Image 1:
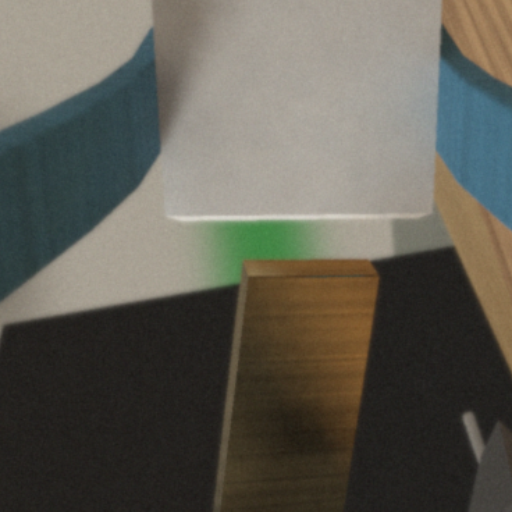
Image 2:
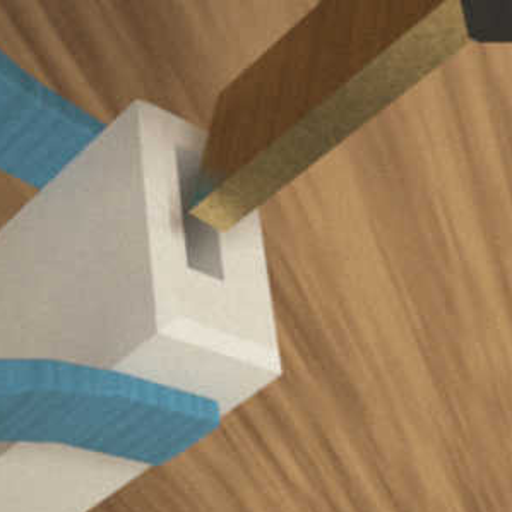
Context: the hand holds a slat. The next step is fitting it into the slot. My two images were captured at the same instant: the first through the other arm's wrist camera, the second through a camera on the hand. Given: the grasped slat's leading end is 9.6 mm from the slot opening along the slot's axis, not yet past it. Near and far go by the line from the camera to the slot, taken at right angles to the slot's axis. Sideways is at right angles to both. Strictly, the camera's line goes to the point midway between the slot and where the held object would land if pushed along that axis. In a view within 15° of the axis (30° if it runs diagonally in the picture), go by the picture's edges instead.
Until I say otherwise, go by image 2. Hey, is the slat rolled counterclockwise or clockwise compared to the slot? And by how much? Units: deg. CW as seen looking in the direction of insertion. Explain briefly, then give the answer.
Across its tip, its midline runs from (202, 152) to (237, 173)
Matched to the slot, that would run from (202, 155) to (237, 170)
So it's rolled about 12° clockwise
So: 12° clockwise
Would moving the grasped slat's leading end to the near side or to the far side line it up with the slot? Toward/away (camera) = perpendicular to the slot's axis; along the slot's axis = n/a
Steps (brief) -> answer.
Image 2: tip at (220, 163), slot at (199, 211)
Image 1: tip at (311, 267), slot at (308, 202)
Let g be the gap along the axis, d the offset away from image 2's camera, and s the offset downward in image 2
s ≈ -3.0 mm
In image 2 it looks 6.6 mm out along the axis: 0.81 g + 0.59 d + 0.01 s = 6.6
In image 1 it looks 10.2 mm out along the axis: 0.87 g - 0.31 d - 0.39 s = 10.2
Solving: g = 9.7 mm, d = -2.0 mm
So: Far side
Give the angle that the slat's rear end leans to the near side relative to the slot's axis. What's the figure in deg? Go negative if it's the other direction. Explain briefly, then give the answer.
If it were straight, the slat would be seen about 56° from end-on
It's seen about 47° from end-on
Its rear end leans 56 - 47 = 9° to the near side, so its tip points to the far side
So: +9
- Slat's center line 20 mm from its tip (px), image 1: (296, 377)
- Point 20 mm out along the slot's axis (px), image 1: (309, 307)
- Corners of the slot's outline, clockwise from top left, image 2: (174, 143), (209, 160), (224, 281), (187, 267)
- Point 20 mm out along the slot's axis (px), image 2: (290, 133)
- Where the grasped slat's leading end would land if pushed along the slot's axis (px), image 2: (177, 200)
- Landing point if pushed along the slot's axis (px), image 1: (310, 214)
